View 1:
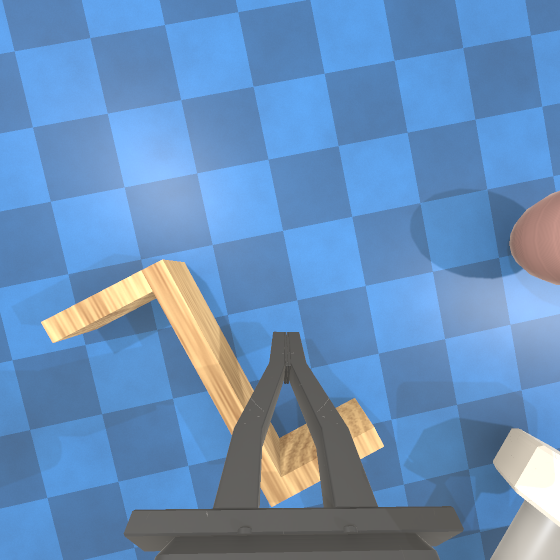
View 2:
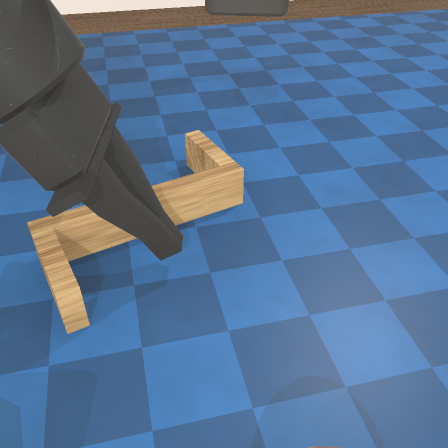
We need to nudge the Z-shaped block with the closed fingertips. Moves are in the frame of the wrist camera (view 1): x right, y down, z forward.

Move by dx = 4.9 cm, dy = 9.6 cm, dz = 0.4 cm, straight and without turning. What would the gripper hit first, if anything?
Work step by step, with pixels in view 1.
Path of the gripper's tip: (285, 341) to (354, 474)
Height above the table: 1.6 cm to 1.6 cm
After 4.6 cm, a finger hits the Z-shaped block at (337, 447).
Answer: The Z-shaped block
